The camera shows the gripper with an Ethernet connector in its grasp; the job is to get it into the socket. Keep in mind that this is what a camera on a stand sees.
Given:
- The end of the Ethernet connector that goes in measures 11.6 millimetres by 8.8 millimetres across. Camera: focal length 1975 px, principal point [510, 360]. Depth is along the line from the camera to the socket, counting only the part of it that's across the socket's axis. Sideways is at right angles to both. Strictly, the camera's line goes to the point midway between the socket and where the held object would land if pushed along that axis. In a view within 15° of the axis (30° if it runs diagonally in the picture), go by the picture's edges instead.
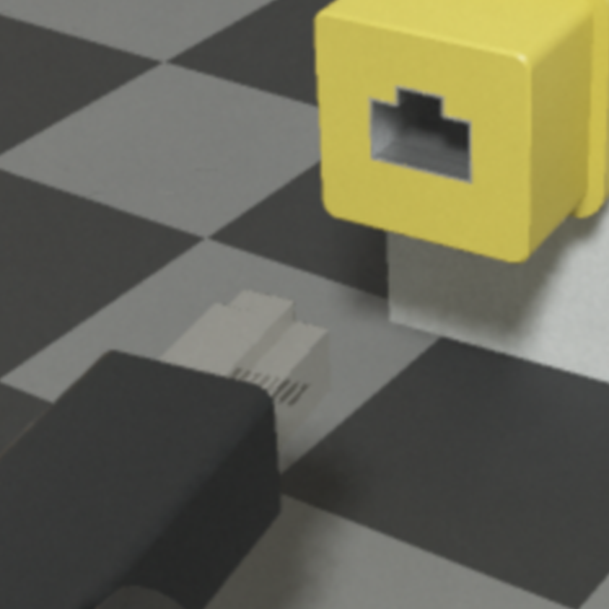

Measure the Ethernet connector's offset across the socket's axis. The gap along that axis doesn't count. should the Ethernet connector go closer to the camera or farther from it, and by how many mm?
farther from the camera, 2.7 mm
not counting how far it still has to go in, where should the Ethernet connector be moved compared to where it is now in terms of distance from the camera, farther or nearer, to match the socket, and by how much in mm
farther, 2.7 mm
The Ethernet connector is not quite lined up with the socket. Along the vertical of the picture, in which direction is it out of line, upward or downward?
Downward
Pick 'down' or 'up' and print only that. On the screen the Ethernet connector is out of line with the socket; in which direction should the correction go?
up
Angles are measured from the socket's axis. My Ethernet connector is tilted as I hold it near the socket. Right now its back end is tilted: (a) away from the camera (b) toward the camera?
b
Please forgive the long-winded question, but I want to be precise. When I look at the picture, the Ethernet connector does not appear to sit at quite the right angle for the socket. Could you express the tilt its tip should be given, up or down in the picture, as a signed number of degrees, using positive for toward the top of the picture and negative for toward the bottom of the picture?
-3.3°
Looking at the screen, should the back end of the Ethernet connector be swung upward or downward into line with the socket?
upward
